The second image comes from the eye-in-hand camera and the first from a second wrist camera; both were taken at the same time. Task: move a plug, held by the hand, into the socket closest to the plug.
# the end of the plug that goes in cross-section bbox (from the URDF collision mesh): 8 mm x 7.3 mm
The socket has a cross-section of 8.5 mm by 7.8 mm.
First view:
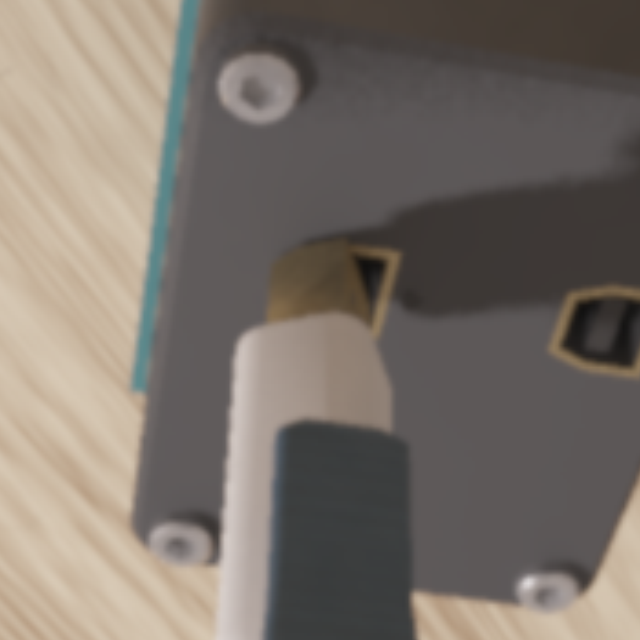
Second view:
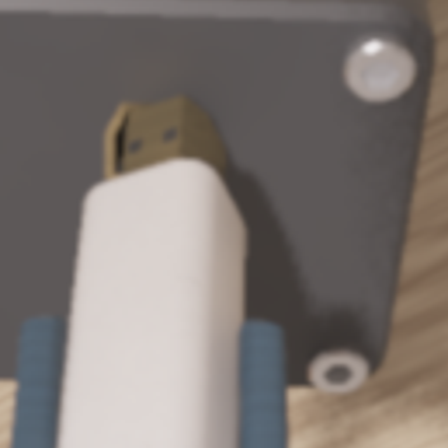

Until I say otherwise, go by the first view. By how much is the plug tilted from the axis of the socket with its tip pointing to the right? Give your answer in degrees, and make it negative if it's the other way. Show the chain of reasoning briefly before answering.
Tip at (318, 277)
10 mm back along its center line: (316, 353)
If it were straight, that would be at (316, 350)
The difference has a component of 0.3 px to the left
At about 11.6 px/mm, that's 0.3 / 11.6 = 0.0 mm
Its back end leans asin(0.0 / 10) = 0° that way
Answer: 0

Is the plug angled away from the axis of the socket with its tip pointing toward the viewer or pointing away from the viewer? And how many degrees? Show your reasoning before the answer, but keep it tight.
Tip at (318, 277)
10 mm back along its center line: (316, 353)
If it were straight, that would be at (316, 350)
The difference has a component of 3.4 px away from the viewer
At about 8.87 px/mm, that's 3.4 / 8.87 = 0.4 mm
Its back end leans asin(0.4 / 10) = 2° that way, so its tip points toward the viewer
Answer: toward, 2°

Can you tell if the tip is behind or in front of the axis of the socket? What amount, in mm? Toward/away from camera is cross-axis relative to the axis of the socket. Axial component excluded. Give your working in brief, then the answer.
The first view: tip at (318, 277), socket at (338, 288)
The second view: tip at (171, 130), socket at (157, 143)
Let g be the gap along the axis, d the offset away from the first view's camera, and s the offset to the right in the first view
s ≈ -1.8 mm
In the first view it looks -0.9 mm out along the axis: 0.62 g + 0.78 d + 0.01 s = -0.9
In the second view it looks 1.3 mm across the axis (right is positive): -0.99 d + 0.16 s = 1.3
Solving: g = 0.6 mm, d = -1.6 mm
Answer: in front, 1.6 mm

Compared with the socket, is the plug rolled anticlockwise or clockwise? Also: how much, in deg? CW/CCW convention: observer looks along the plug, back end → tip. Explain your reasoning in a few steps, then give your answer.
Across its tip, its midline runs from (279, 285) to (357, 269)
Matched to the socket, that would run from (278, 271) to (358, 283)
So it's rolled about 26° anticlockwise
Answer: anticlockwise, 26°
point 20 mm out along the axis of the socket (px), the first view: (336, 439)
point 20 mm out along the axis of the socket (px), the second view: (154, 288)
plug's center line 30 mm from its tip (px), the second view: (155, 359)
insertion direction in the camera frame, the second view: [-0.01, -0.74, 0.67]
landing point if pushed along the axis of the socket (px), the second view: (172, 126)
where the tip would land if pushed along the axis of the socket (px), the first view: (318, 273)

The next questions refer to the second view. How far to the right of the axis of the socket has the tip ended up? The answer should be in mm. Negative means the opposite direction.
+1.3

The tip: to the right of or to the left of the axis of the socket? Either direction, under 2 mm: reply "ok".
ok
